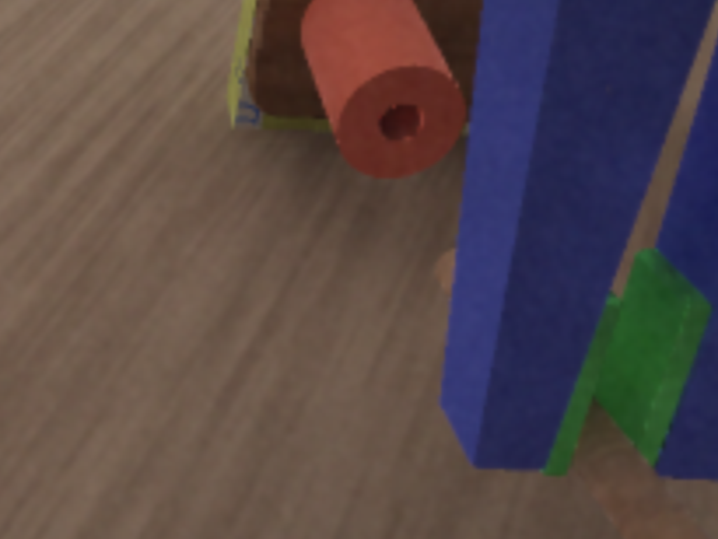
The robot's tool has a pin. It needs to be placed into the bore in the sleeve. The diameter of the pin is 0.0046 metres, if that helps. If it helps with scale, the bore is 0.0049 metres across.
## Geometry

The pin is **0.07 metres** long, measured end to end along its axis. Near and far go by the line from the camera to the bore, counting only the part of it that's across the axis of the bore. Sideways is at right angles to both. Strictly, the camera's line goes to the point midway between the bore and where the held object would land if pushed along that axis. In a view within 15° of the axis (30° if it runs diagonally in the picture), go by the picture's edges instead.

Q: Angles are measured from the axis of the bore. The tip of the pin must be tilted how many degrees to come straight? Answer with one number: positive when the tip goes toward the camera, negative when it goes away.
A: +9.8°

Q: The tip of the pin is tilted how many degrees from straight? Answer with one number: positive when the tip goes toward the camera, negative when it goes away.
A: -9.8°

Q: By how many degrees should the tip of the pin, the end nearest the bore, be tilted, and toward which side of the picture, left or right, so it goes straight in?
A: 5.8° to the right

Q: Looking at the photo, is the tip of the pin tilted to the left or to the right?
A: To the left.

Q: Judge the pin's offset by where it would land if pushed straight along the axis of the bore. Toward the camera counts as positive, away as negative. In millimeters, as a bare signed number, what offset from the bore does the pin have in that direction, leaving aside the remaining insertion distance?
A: -2.9

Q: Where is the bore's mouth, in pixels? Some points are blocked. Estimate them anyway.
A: [400, 123]

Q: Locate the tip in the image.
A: [456, 266]

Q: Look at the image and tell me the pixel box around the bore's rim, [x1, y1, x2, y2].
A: [379, 105, 421, 141]

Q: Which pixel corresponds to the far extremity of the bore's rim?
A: [407, 139]

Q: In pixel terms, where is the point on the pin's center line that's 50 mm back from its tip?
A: [633, 496]

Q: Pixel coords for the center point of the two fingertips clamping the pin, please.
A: [573, 447]

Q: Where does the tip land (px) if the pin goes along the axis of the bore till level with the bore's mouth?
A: [403, 144]
